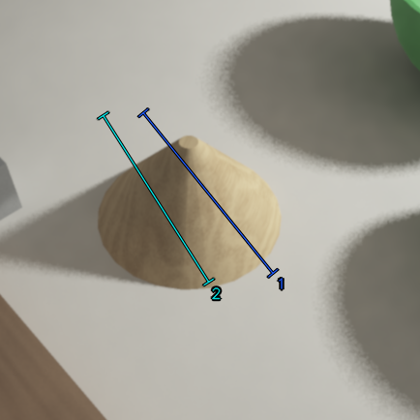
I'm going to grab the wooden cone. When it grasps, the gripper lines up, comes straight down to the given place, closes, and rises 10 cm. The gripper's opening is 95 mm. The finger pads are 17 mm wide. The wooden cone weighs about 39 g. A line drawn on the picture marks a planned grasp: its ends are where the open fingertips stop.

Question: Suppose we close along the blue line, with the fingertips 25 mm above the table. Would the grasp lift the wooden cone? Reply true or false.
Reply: false
